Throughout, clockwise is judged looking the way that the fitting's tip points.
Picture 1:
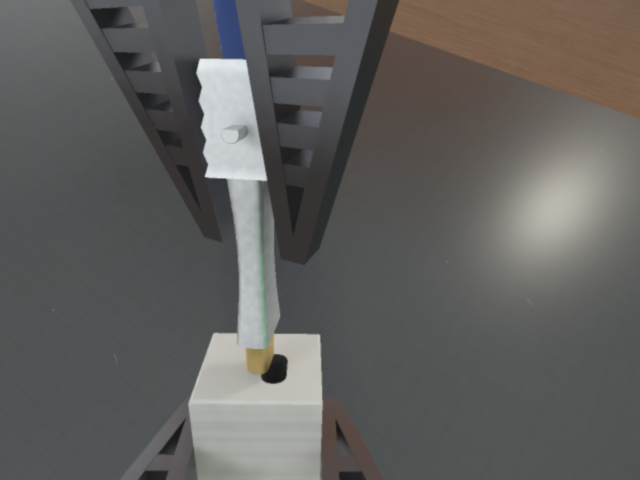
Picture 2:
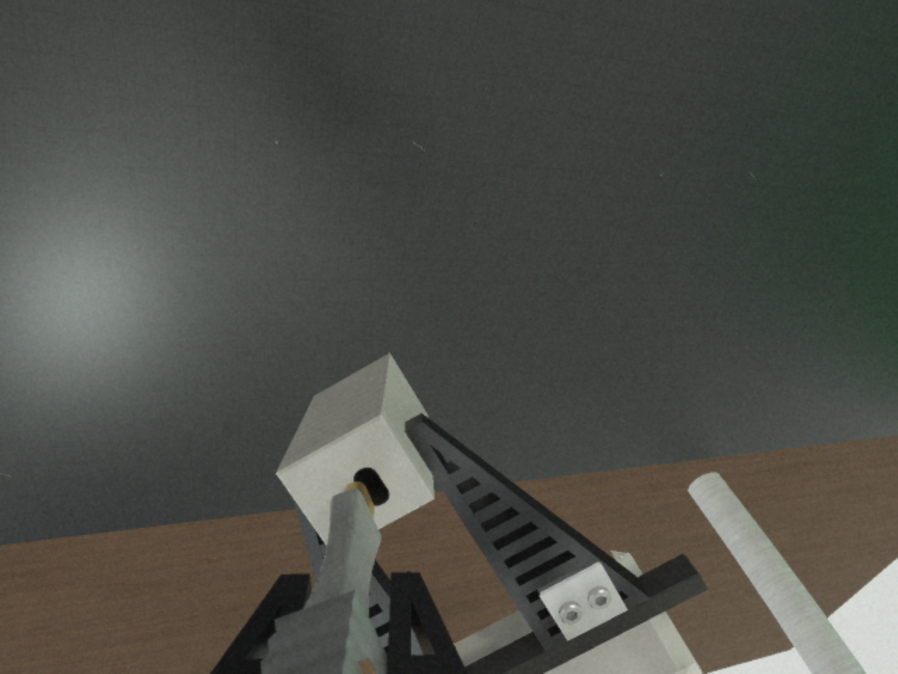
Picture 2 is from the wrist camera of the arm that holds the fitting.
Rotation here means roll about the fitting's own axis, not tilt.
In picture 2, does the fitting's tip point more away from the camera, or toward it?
Away
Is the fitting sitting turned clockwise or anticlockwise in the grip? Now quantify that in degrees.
22.0 degrees anticlockwise
